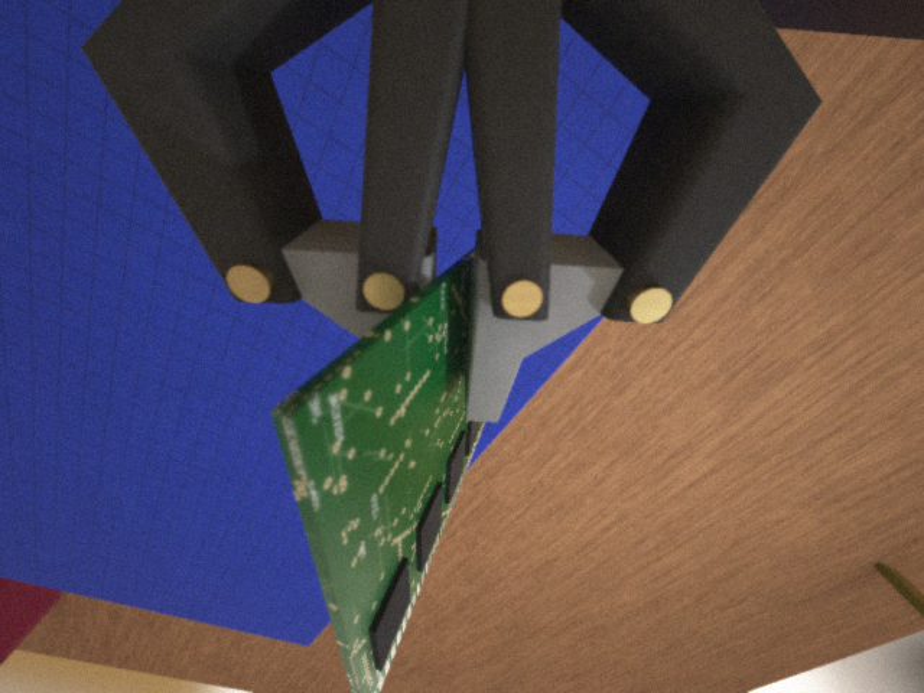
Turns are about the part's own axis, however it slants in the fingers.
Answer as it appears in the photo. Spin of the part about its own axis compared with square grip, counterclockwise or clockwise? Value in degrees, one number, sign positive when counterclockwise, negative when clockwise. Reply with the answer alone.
-18.3
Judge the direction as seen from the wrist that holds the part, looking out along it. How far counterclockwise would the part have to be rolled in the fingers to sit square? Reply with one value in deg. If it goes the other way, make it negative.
+18.3
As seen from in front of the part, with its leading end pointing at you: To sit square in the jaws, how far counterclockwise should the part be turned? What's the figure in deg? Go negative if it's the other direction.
-18.3
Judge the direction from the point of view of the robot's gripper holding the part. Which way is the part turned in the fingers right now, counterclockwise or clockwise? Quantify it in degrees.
18.3 deg clockwise
